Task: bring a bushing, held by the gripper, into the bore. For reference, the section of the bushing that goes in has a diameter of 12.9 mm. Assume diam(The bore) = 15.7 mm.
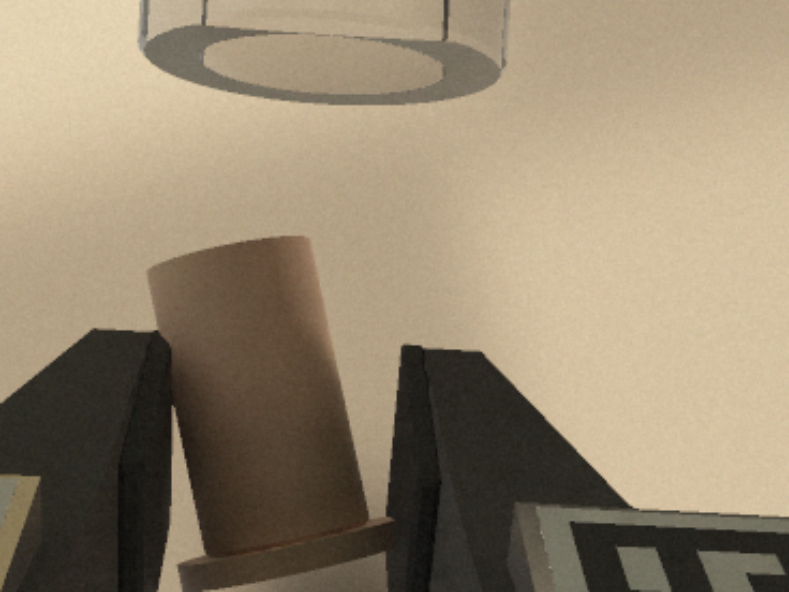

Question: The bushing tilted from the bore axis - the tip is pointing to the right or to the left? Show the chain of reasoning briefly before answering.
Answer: Tip at [228, 256]
20 mm back along its center line: [282, 511]
If it were straight, that would be at [213, 516]
The difference has a component of 68.7 px to the right
At about 13.11 px/mm, that's 68.7 / 13.11 = 5.2 mm
Its tail end leans asin(5.2 / 20) = 15° that way, so its tip points to the left
Answer: Left
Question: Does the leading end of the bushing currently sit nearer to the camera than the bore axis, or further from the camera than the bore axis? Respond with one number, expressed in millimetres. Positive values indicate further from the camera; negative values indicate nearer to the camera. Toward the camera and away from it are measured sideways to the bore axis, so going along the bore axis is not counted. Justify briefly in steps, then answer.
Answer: Tip at [228, 256], bore at [322, 66]
Gap along the axis ≈ 10.3 mm
Pushed straight in, it lands at [236, 123]
Its miss has a component of 62.5 px further from the camera
Scale that way ≈ 3.02 px/mm
Offset = 62.5 / 3.02 = 20.7 mm
Answer: 20.7
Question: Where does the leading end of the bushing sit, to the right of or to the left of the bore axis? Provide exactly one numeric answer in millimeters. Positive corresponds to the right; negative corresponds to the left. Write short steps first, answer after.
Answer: Tip at [228, 256], bore at [322, 66]
Gap along the axis ≈ 10.3 mm
Pushed straight in, it lands at [236, 123]
Its miss has a component of 82.4 px to the left
Scale that way ≈ 14.25 px/mm
Offset = 82.4 / 14.25 = 5.8 mm
Answer: -5.8
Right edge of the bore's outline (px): [444, 75]
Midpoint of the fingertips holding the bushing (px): [282, 434]
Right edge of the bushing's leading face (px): [310, 240]
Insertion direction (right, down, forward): [0.06, -1.00, 0.02]
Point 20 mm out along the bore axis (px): [304, 380]
